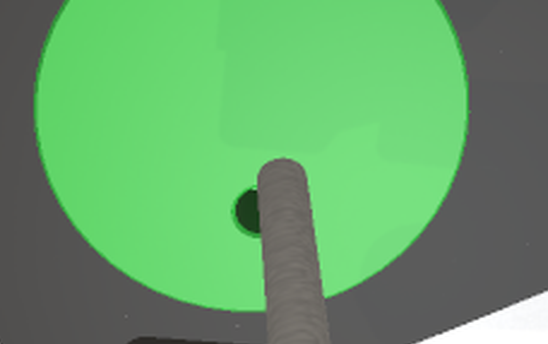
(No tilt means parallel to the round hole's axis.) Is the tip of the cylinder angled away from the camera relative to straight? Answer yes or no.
no

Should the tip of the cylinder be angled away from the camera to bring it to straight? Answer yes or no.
yes

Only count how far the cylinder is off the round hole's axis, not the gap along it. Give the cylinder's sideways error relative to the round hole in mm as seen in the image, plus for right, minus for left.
+3 mm

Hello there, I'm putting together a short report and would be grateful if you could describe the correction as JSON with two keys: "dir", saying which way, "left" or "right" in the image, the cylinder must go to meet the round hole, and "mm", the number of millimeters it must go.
{"dir": "left", "mm": 3}

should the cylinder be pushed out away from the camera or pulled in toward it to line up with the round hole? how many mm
pushed out away from the camera, 9 mm

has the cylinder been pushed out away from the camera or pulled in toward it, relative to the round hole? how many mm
pulled in toward the camera, 9 mm
